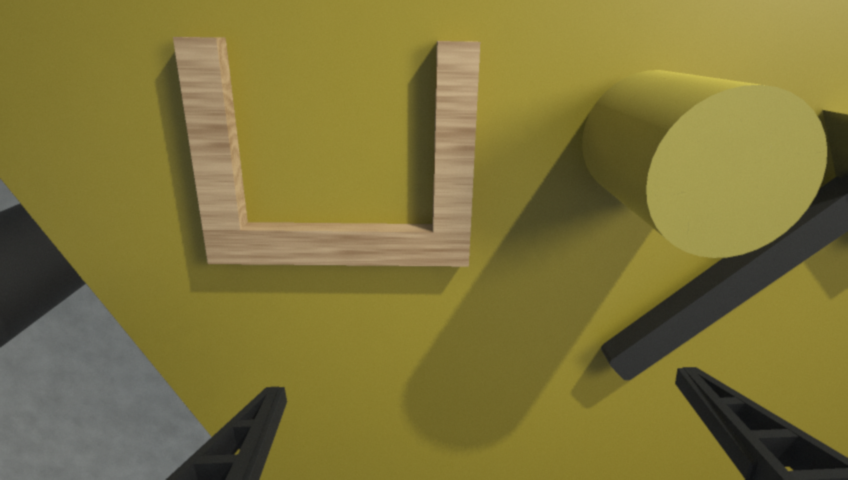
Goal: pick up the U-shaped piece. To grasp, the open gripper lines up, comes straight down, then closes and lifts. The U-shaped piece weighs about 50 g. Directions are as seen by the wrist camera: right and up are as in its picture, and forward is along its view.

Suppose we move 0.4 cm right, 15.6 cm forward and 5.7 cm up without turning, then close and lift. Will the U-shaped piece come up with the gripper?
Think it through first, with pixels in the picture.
Open fingertips: (372, 199) and (538, 190)
Their height above the table: 0.7 cm
Way in: clear.
The fingers overlap it by 0.5 cm from their tips.
Width at the pads: 1.9 cm
Once gripped, the pads press on it head-on.
Weight: about 50 g
Center of mass: (336, 186), 6.0 cm horizontally from the middle of where it's gripped
The pads can hold that.
Answer: Yes
